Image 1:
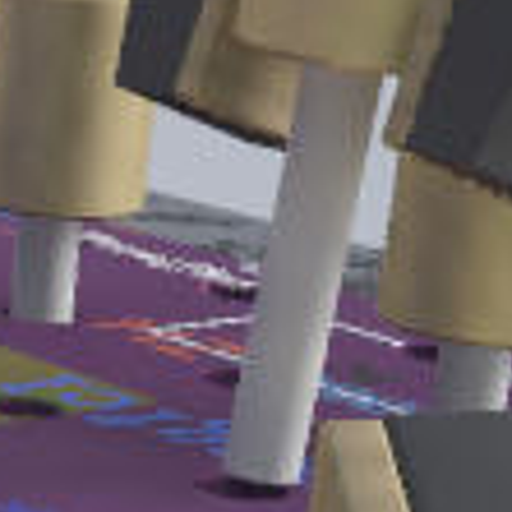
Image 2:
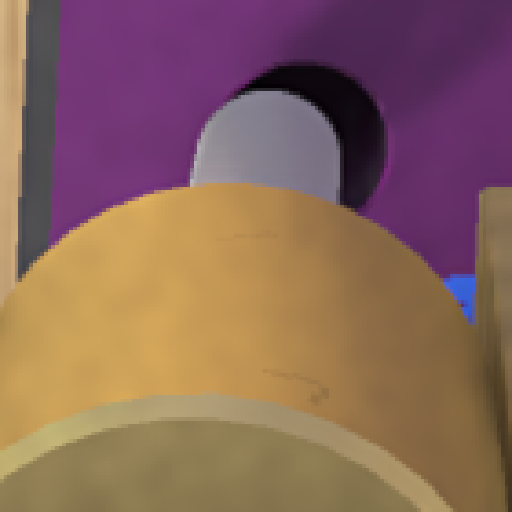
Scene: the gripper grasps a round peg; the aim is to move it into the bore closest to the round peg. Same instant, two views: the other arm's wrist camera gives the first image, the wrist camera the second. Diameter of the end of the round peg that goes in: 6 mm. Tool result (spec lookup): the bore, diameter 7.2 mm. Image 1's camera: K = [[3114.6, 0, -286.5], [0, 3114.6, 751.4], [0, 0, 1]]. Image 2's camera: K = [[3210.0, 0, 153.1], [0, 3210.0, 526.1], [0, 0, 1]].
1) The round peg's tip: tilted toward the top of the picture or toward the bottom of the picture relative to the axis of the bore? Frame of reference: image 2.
up

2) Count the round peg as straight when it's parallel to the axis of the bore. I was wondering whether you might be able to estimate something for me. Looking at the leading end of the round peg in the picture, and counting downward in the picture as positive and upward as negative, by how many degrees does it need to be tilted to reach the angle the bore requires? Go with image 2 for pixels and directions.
+2°

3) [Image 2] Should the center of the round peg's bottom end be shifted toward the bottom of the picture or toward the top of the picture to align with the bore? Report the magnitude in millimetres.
up, 0.1 mm

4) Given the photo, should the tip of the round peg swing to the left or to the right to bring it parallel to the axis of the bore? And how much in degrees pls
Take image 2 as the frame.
left, 3 deg

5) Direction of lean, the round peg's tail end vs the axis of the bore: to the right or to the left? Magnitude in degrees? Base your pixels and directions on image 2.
left, 3 deg

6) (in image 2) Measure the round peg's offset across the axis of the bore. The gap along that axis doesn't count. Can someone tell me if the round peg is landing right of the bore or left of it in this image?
It's landing left of it.

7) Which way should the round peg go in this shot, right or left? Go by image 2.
It should go right.
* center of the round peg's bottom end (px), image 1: [260, 471]
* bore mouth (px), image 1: [242, 486]
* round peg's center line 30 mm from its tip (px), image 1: [340, 88]
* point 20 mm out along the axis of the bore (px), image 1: [276, 234]
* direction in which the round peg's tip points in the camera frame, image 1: [-0.13, 0.92, 0.37]
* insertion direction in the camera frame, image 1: [-0.07, 0.93, 0.36]
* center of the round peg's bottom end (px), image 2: [268, 161]
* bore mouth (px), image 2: [302, 149]
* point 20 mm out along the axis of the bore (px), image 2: [317, 276]
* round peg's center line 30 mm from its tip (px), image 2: [236, 409]
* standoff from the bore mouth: 1.6 mm
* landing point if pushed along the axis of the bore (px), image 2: [267, 152]
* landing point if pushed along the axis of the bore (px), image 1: [257, 491]

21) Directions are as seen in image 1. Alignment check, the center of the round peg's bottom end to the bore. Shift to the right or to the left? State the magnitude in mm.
left, 1.2 mm

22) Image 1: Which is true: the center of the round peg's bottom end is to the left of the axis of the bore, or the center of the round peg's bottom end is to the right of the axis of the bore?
right
